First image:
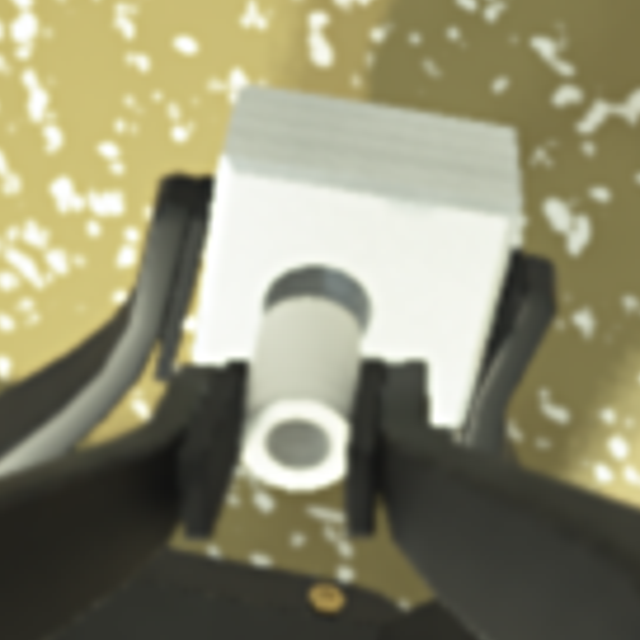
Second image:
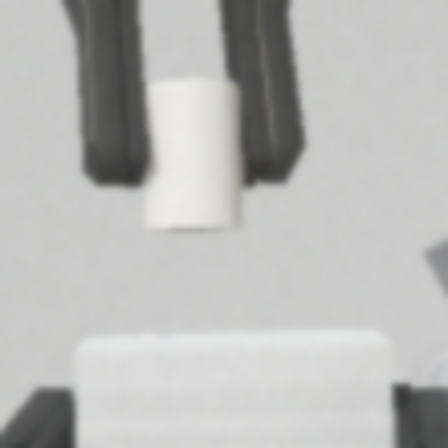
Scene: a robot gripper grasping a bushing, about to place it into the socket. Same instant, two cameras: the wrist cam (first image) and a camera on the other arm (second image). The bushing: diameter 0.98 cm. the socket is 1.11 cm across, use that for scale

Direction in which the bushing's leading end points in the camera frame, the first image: [-0.03, -0.63, 0.78]
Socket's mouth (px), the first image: (316, 311)
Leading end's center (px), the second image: (194, 229)
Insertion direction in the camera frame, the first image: [-0.03, -0.63, 0.77]
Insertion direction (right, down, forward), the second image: [0.02, 1.00, 0.06]
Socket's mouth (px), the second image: (203, 333)
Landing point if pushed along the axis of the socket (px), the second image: (196, 333)
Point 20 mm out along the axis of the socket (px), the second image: (199, 131)

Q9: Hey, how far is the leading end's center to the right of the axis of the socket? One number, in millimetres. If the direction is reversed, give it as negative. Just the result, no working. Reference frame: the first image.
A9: -0.5

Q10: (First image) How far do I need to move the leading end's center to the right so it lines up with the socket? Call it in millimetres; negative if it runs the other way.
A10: +0.5
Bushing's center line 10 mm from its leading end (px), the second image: (192, 131)
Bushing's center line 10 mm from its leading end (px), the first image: (301, 411)
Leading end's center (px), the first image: (308, 342)
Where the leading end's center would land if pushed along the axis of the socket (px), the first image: (315, 277)
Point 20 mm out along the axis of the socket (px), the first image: (304, 443)

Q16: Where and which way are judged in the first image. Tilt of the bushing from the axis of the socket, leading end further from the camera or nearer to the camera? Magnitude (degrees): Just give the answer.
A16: 0°

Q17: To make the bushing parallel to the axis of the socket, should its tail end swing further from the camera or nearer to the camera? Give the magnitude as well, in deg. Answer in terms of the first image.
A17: 0°

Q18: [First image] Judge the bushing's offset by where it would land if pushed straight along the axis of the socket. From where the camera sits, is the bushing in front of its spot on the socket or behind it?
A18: in front

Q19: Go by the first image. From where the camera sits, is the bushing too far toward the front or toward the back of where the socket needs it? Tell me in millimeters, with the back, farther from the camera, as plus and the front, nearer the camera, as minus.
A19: -3.9 mm
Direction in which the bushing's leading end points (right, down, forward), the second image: [0.03, 1.00, 0.06]

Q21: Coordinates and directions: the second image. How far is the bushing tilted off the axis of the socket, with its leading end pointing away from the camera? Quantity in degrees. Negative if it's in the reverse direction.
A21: 0

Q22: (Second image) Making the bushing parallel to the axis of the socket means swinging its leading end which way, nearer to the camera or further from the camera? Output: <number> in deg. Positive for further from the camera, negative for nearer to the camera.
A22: 0
